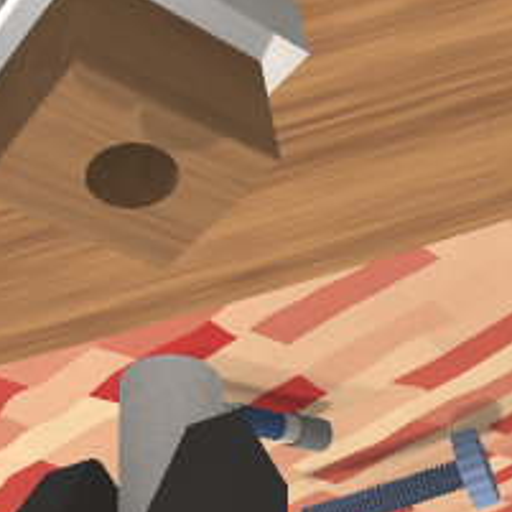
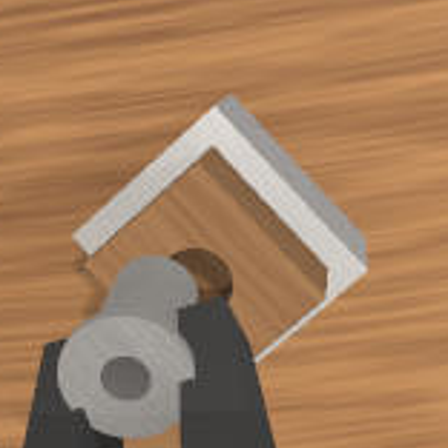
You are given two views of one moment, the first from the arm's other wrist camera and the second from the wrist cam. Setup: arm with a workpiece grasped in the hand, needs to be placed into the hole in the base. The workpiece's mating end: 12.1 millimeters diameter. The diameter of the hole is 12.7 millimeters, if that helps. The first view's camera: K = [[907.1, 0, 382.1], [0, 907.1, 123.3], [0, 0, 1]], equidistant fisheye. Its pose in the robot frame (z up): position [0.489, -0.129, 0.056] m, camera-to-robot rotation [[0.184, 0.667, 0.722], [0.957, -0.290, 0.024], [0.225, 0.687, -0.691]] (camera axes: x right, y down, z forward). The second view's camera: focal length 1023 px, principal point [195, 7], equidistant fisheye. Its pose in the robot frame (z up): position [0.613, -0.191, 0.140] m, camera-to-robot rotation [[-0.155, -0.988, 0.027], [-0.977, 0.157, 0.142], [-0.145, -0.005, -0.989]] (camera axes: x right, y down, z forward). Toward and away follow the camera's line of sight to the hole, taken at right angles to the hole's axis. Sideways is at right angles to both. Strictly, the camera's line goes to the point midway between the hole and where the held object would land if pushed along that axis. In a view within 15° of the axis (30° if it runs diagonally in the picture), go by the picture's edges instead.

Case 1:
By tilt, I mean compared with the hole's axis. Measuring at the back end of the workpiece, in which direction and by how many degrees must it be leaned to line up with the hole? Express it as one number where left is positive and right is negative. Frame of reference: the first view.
-4°
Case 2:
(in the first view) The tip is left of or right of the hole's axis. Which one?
right
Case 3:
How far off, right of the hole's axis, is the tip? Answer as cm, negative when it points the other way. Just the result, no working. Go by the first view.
0.3
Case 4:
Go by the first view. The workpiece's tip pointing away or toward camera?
away
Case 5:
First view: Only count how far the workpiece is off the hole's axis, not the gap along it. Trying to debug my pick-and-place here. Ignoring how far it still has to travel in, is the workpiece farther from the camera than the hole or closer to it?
Farther
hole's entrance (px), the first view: [132, 176]
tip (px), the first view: [170, 384]
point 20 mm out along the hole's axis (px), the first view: [139, 300]
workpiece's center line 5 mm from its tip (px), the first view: [171, 420]
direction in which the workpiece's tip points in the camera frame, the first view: [-0.16, -0.63, 0.76]
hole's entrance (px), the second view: [195, 283]
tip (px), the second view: [155, 294]
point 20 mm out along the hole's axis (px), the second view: [176, 317]
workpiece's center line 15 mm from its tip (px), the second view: [140, 336]
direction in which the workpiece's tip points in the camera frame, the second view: [0.09, -0.09, 0.99]
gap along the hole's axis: 2.9 cm
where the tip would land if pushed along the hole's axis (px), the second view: [186, 249]
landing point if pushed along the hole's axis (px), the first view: [154, 203]
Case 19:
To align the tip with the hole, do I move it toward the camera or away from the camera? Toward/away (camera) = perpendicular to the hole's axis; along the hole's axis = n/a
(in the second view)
away
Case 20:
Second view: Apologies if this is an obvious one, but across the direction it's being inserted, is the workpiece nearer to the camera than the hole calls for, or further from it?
nearer
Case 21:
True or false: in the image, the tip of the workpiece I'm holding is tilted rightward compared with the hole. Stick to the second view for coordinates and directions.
False
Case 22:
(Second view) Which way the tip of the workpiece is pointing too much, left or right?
It points too much to the left.
